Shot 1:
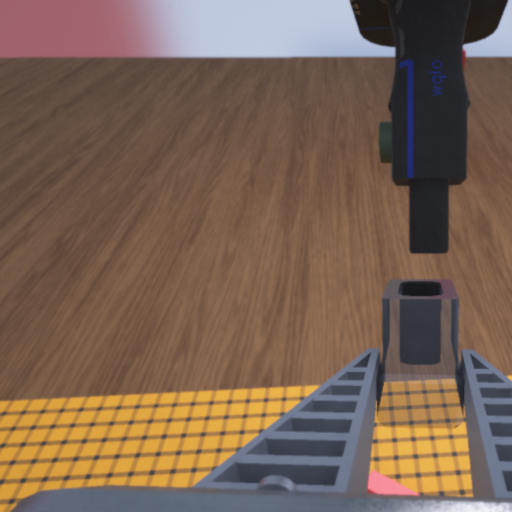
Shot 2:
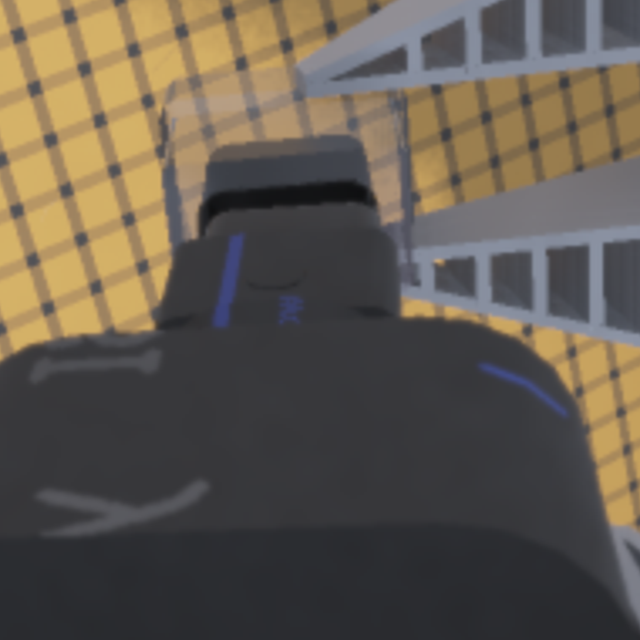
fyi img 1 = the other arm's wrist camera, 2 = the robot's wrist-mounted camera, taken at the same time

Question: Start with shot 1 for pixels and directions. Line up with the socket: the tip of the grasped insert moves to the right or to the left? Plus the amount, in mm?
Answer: 1.9 mm left
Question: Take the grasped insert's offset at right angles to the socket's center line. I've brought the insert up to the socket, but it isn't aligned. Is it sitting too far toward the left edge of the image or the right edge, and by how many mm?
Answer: The right edge, 1.9 mm
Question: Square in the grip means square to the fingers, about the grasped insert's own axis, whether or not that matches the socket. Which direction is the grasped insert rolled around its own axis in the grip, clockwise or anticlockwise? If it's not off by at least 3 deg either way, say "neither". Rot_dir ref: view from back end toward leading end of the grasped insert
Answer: anticlockwise
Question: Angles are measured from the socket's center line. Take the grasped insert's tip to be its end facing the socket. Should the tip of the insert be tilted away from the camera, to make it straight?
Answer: Yes
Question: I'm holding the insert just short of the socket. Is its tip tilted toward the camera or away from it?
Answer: Toward the camera.
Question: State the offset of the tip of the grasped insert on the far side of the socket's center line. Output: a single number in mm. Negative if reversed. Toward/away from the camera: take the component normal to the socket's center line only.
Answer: -0.8
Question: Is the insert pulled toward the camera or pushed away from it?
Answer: pulled
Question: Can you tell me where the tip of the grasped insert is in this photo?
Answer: (428, 251)
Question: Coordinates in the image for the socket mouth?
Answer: (420, 288)
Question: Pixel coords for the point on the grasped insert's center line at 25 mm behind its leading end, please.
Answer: (428, 143)
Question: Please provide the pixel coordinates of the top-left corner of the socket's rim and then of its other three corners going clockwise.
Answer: (402, 281), (438, 281), (441, 295), (398, 295)
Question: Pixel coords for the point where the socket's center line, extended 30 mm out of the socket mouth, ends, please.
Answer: (420, 161)
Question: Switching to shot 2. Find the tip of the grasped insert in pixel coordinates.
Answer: (295, 244)
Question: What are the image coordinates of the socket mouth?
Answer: (288, 228)
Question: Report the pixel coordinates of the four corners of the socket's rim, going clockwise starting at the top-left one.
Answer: (197, 195), (373, 180), (378, 262), (206, 276)
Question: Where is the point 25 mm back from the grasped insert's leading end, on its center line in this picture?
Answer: (284, 354)
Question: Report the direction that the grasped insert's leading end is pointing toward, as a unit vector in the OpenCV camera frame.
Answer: [0.12, -0.40, 0.91]
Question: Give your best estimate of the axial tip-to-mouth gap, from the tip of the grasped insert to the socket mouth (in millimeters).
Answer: 9.1
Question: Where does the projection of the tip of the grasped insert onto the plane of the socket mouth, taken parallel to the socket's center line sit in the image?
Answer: (294, 212)
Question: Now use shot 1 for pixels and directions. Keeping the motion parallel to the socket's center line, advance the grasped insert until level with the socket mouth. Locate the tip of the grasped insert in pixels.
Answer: (428, 288)
